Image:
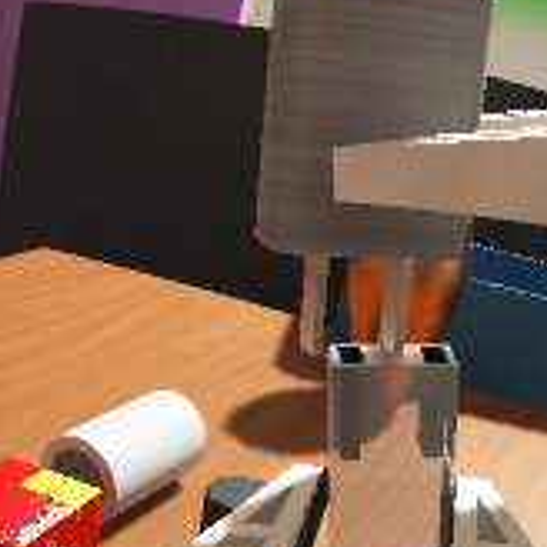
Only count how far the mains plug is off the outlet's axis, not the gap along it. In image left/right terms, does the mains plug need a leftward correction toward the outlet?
No

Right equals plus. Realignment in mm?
6.3 mm

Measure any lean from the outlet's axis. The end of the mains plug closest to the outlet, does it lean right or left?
It leans left.
